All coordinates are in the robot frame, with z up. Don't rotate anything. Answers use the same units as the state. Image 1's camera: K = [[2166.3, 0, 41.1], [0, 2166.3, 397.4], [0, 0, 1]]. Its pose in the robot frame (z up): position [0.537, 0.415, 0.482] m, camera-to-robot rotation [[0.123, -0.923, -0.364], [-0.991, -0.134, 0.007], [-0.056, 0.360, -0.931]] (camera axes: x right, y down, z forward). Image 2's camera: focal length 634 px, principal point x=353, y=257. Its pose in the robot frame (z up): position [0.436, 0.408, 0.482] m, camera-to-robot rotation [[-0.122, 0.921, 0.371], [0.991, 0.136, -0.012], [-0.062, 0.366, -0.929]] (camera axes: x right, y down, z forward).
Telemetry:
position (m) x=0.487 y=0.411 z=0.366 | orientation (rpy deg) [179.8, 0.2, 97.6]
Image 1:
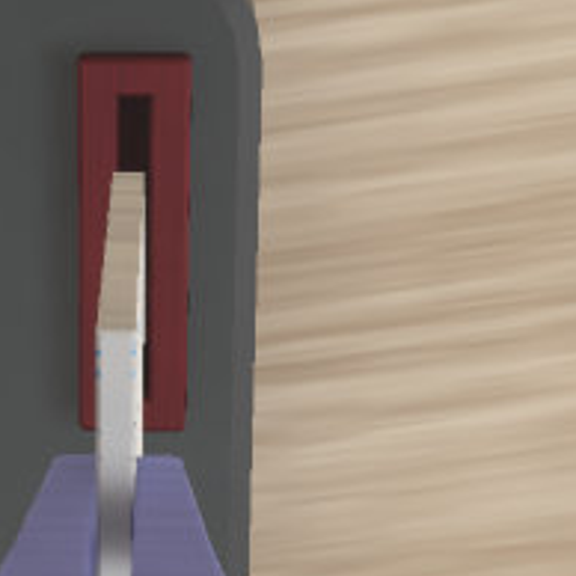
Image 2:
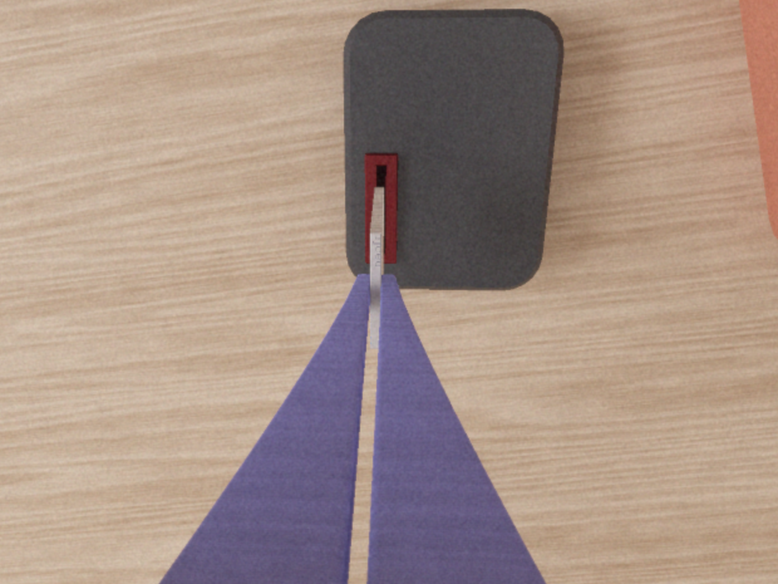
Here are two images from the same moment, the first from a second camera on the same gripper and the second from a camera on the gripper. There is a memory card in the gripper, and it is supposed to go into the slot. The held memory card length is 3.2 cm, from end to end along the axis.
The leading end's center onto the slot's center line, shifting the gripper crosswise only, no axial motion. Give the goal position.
x=0.487 y=0.411 z=0.366
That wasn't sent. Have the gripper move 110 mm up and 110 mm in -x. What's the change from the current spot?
x=-0.110 y=0.000 z=0.110
